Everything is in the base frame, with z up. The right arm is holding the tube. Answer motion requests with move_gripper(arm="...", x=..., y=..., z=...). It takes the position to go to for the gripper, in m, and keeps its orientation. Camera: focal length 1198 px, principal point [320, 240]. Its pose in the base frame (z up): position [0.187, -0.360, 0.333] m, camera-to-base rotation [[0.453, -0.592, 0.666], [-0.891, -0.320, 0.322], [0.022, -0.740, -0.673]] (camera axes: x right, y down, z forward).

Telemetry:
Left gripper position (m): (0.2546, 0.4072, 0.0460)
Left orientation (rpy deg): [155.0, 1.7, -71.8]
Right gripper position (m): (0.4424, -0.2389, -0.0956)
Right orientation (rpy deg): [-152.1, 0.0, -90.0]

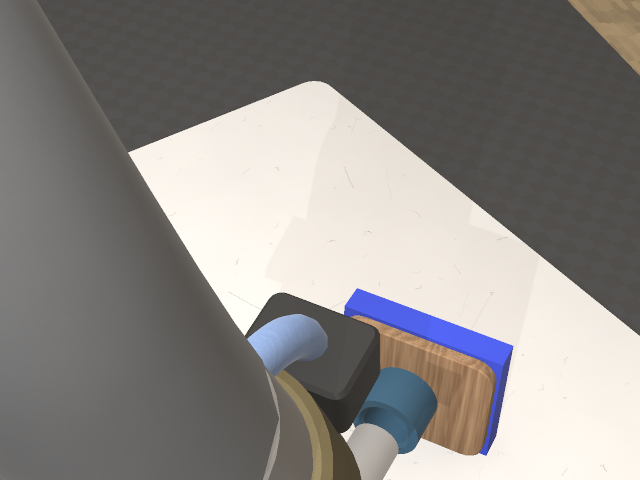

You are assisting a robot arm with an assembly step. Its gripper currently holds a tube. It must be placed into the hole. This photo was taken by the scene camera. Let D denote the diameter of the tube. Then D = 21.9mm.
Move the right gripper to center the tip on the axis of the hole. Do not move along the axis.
move_gripper(arm="right", x=0.4424, y=-0.2389, z=-0.0956)
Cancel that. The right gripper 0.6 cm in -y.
move_gripper(arm="right", x=0.4424, y=-0.2449, z=-0.0956)
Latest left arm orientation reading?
[155.0, 1.7, -71.8]
